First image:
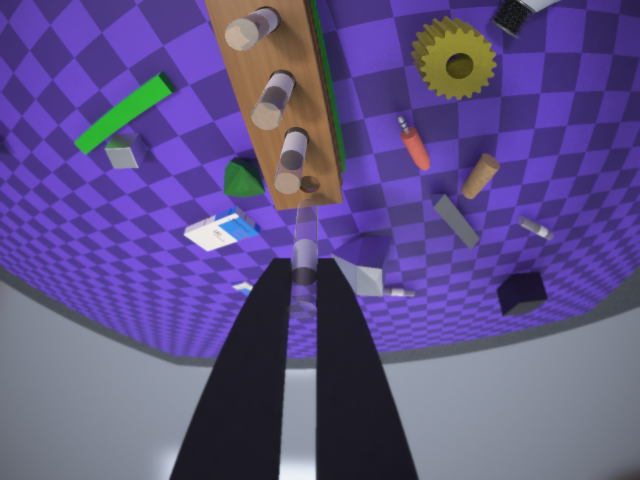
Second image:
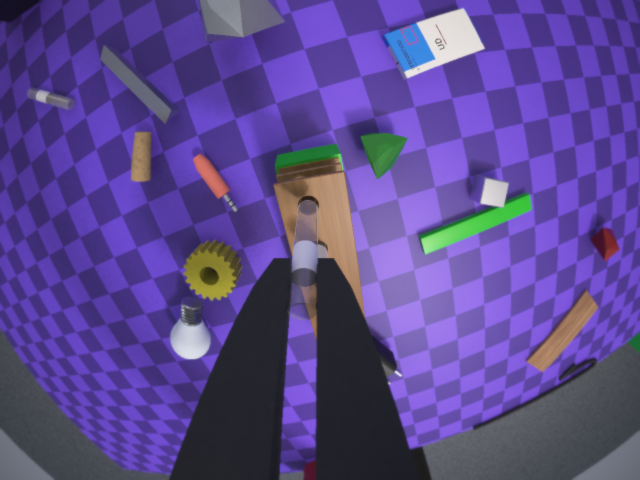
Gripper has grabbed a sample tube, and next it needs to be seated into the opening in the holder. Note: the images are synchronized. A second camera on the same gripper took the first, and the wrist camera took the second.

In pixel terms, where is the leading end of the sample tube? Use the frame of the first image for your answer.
[307, 206]

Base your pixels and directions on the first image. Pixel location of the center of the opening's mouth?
[309, 184]

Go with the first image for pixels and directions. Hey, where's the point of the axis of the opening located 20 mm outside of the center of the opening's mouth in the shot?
[305, 212]

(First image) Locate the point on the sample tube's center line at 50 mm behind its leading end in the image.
[303, 286]

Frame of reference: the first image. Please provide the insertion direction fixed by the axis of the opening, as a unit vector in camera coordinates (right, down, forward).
[0.04, -0.74, 0.67]

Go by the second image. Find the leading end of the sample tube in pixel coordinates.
[307, 207]

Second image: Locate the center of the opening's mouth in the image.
[308, 205]

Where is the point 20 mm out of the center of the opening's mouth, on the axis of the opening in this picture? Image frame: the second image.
[308, 223]

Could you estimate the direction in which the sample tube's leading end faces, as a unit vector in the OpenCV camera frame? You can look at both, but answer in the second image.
[0.00, -0.62, 0.78]

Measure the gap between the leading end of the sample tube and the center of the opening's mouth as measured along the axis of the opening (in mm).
12 mm

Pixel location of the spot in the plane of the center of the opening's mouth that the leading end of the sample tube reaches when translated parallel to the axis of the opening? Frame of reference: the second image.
[307, 198]

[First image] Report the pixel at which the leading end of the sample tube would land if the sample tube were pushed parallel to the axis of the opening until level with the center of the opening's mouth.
[309, 191]

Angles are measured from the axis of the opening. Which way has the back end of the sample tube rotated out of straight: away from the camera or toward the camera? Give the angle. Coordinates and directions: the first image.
Toward the camera, 9°

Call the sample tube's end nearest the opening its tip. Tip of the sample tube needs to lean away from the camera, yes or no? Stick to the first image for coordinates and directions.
No

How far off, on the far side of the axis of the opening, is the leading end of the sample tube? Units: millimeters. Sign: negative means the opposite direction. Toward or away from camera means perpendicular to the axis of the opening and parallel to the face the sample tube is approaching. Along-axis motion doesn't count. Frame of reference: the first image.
4

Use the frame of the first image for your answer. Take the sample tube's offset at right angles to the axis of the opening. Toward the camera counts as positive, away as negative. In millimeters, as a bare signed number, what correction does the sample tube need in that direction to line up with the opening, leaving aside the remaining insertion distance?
4

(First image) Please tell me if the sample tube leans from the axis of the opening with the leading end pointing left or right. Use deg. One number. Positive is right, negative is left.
-1

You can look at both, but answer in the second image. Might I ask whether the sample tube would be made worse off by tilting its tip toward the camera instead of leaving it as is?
Yes

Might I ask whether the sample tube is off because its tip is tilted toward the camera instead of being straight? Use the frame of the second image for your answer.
Yes
